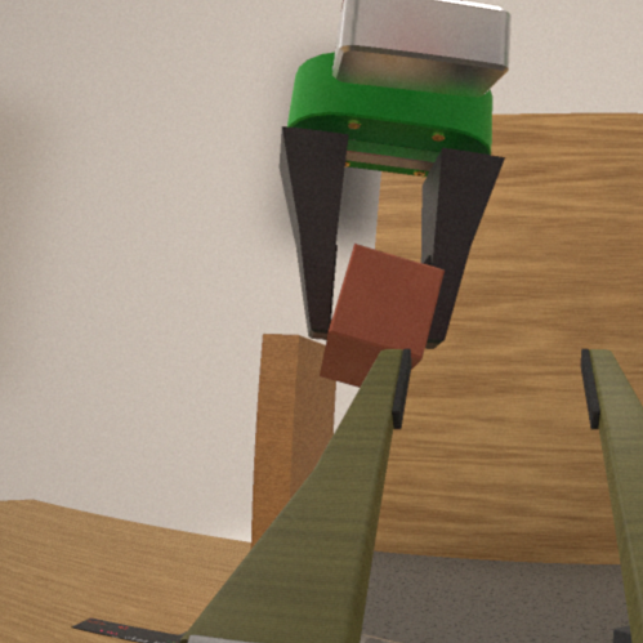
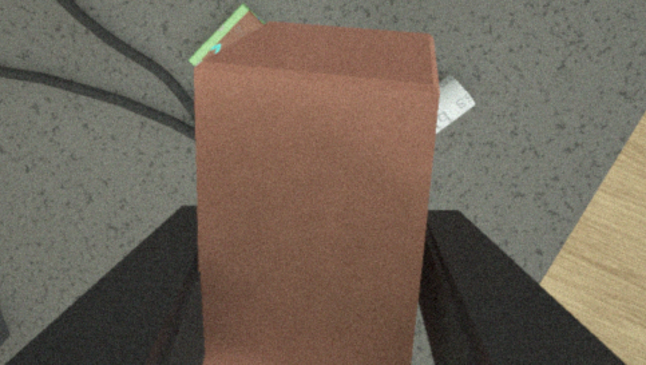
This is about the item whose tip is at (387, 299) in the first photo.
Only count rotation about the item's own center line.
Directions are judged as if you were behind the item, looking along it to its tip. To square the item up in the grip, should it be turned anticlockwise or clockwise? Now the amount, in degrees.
11.6° clockwise
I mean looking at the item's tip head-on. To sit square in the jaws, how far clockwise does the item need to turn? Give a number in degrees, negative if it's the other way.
-11.6
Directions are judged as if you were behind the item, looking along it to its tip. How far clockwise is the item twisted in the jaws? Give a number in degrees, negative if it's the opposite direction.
-11.6
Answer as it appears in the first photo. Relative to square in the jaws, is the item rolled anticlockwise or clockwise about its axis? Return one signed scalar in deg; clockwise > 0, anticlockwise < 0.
11.6
